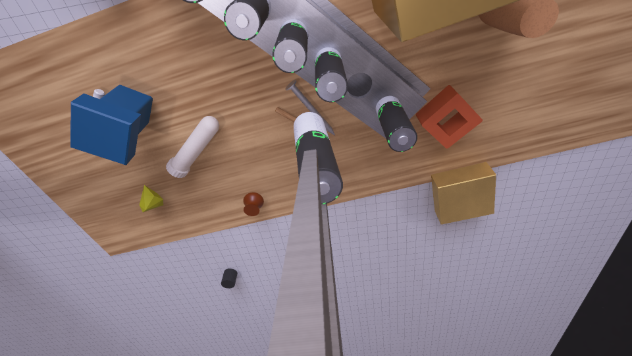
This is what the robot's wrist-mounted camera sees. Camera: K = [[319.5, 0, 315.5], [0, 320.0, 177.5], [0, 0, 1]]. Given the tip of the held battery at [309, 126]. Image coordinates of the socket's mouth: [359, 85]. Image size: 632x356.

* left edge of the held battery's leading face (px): [293, 129]
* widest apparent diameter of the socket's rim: 27 px
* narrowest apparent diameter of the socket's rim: 25 px
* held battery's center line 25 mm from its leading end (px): [312, 145]
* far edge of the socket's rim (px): [360, 98]
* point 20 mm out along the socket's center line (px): [363, 97]
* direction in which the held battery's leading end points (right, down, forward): [-0.10, -0.53, 0.84]
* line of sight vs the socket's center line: 22 degrees
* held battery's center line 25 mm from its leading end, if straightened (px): [308, 148]
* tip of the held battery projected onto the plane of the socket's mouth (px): [309, 93]
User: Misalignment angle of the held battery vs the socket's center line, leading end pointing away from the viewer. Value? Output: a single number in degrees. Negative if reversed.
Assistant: 3
